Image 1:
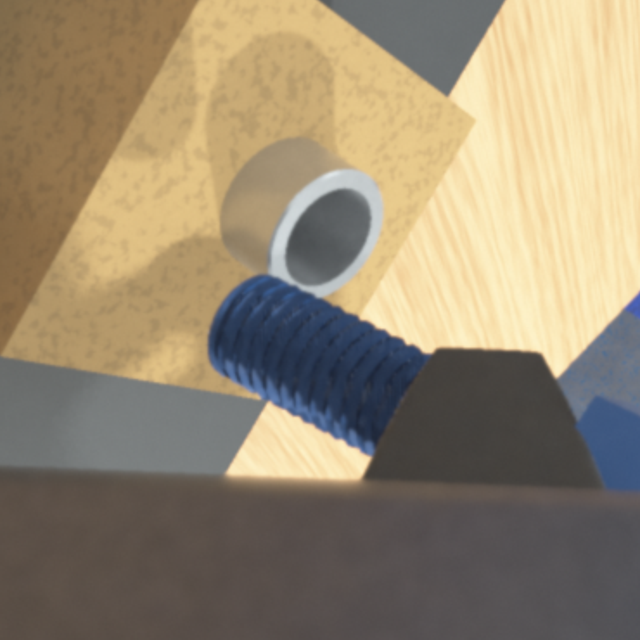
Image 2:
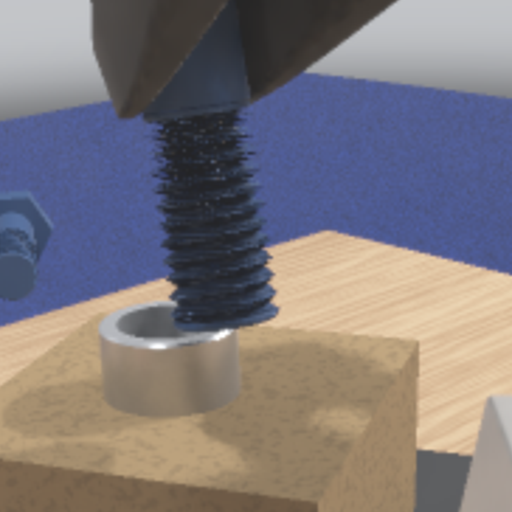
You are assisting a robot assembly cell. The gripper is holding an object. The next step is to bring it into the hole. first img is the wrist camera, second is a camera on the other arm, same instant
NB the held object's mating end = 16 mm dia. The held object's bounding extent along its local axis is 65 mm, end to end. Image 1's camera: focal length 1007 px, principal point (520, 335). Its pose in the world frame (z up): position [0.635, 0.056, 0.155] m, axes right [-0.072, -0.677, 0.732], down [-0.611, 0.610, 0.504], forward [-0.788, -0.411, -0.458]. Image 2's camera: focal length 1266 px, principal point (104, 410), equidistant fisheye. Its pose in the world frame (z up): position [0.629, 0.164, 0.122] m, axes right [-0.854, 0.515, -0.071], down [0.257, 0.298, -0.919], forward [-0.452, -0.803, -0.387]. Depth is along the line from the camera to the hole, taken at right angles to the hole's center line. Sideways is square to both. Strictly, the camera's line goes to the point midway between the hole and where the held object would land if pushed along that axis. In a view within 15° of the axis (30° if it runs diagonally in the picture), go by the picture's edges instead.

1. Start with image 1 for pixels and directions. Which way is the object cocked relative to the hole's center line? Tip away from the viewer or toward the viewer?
toward
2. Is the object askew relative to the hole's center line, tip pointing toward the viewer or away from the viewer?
toward
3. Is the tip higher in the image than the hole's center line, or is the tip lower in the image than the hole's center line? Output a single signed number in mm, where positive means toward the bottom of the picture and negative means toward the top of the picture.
17.1
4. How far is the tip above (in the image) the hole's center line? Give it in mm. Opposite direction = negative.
-17.1
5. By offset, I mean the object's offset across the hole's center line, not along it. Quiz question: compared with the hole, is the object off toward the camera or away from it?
Toward it
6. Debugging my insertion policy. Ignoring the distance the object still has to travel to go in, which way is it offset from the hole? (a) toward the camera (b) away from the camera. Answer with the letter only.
a
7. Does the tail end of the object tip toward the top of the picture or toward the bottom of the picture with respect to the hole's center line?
up
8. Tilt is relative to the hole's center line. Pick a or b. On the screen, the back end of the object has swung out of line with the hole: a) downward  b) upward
b
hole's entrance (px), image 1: (329, 238)
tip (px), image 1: (246, 324)
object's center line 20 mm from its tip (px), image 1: (360, 383)
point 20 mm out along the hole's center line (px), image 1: (420, 303)
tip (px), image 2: (226, 321)
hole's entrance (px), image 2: (167, 321)
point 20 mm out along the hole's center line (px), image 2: (160, 198)
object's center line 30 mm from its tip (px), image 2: (196, 113)
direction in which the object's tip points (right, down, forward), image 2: [0.15, 0.96, 0.23]
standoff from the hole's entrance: 5.6 mm
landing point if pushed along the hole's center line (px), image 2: (227, 357)
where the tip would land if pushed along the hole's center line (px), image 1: (222, 304)
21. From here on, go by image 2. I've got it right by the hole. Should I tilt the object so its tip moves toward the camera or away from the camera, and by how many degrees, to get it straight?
Tip away from the camera, 9°
